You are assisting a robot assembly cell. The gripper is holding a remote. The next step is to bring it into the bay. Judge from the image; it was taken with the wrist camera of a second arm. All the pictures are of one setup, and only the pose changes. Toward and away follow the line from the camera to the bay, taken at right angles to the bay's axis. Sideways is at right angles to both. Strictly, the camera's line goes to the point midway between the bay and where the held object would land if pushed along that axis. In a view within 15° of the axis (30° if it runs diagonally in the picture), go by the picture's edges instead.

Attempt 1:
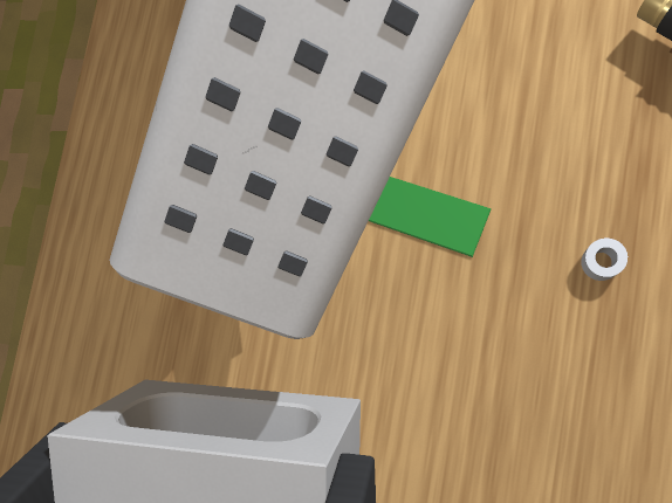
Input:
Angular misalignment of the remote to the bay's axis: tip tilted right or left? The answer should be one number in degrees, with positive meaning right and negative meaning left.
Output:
-20

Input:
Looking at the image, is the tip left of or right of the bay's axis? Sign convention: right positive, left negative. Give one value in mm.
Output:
0.7

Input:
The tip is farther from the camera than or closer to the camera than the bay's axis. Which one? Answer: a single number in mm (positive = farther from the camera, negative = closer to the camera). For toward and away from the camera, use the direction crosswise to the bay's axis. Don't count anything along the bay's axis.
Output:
-7.6

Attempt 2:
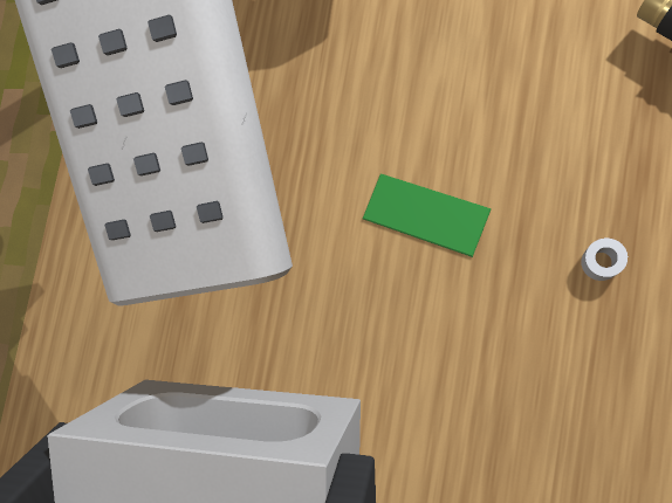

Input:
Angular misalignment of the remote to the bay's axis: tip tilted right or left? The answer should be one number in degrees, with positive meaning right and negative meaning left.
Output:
12

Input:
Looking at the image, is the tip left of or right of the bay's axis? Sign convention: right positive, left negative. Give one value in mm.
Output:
-2.7

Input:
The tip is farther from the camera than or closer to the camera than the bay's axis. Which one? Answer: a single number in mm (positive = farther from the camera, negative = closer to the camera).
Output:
3.3

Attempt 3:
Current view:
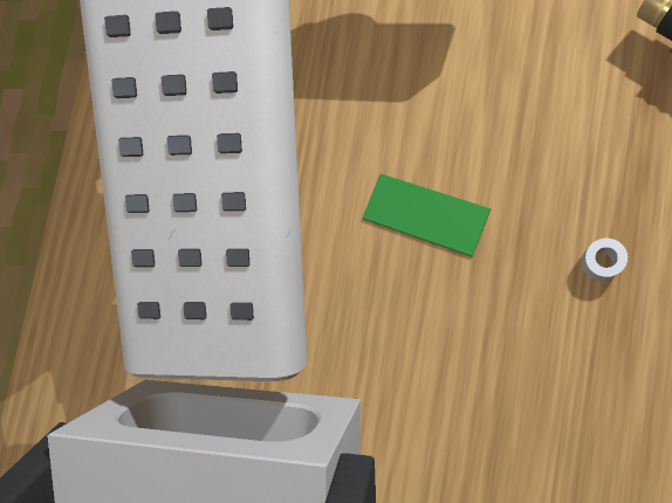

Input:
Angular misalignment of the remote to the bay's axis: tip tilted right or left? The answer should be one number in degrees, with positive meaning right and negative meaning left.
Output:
2

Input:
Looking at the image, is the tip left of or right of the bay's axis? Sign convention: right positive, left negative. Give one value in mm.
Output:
-0.1

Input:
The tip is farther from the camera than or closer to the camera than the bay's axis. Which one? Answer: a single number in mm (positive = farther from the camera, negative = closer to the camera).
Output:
3.7

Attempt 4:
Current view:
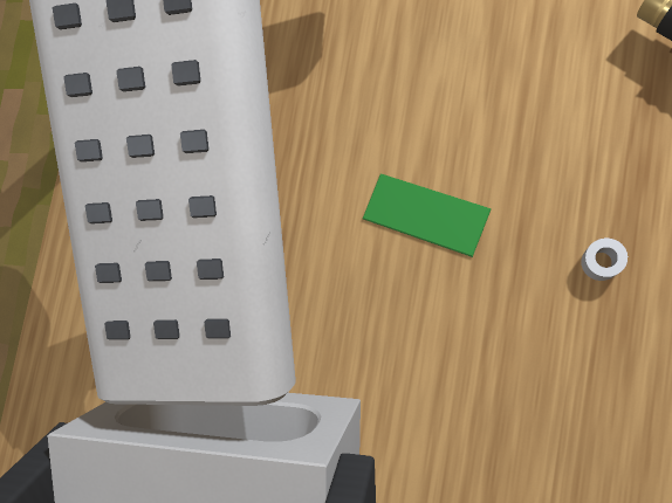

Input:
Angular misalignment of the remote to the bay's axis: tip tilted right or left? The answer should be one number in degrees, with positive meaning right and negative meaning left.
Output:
4

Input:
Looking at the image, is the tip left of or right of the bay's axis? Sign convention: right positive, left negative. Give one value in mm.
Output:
-4.5

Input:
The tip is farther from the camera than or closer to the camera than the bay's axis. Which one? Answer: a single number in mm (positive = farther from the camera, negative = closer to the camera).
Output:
-7.2

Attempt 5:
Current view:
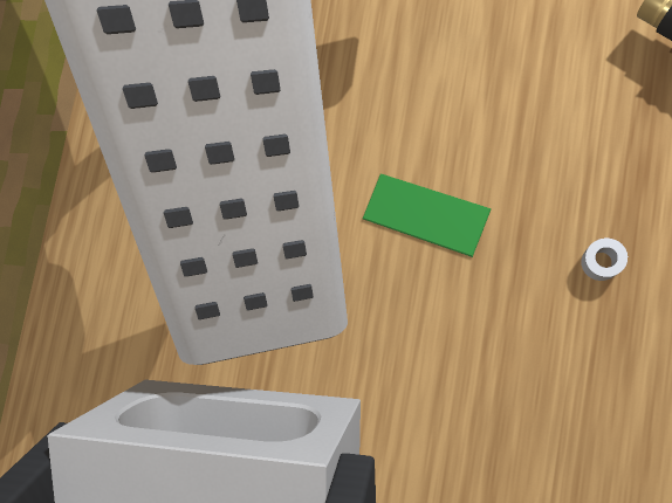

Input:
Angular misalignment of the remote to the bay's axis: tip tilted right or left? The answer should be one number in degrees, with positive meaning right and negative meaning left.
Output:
10

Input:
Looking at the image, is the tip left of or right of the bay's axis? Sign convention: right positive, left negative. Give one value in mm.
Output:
12.1

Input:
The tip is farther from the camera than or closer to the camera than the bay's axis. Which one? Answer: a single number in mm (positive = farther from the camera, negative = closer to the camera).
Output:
13.2

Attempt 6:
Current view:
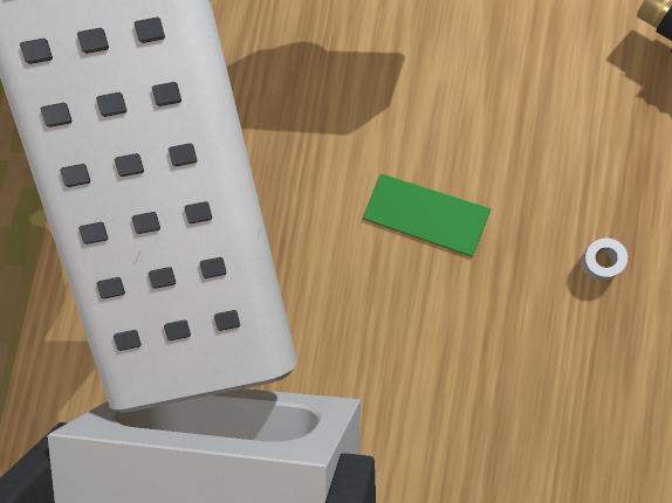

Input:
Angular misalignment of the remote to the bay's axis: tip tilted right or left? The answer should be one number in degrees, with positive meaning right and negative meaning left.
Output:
12

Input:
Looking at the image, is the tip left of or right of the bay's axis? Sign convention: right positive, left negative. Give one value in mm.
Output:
-2.4

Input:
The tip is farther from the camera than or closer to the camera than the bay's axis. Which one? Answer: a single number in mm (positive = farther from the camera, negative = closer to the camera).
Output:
1.8

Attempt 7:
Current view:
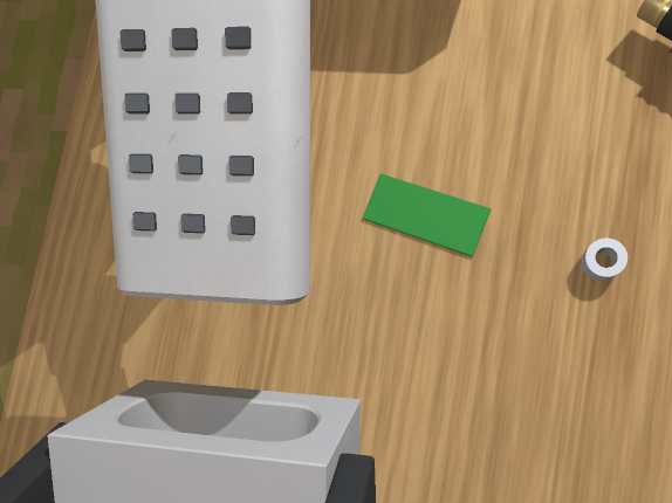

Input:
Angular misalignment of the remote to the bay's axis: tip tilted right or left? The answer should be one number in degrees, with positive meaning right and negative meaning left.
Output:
0

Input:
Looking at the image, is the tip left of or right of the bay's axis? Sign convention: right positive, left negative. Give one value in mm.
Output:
0.0

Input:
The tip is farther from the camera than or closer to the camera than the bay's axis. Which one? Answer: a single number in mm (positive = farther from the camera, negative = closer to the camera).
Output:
0.0

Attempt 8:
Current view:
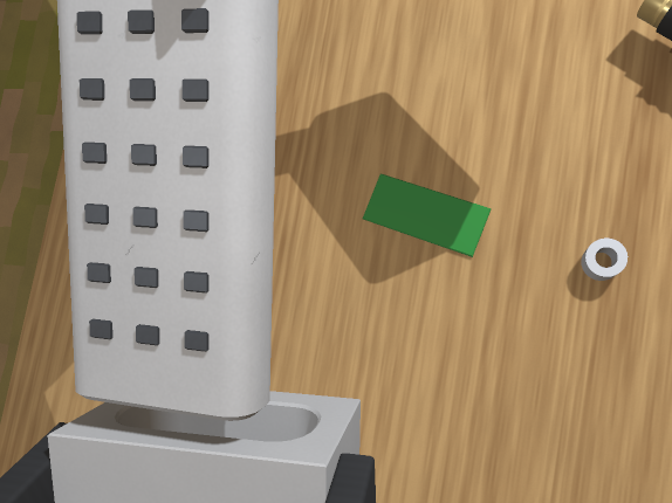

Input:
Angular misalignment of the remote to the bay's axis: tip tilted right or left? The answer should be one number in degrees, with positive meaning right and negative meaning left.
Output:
-2

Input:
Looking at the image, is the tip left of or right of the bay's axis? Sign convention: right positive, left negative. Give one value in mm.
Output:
-10.0

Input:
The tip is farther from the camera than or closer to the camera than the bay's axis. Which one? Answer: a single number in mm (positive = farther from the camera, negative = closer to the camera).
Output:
-4.2
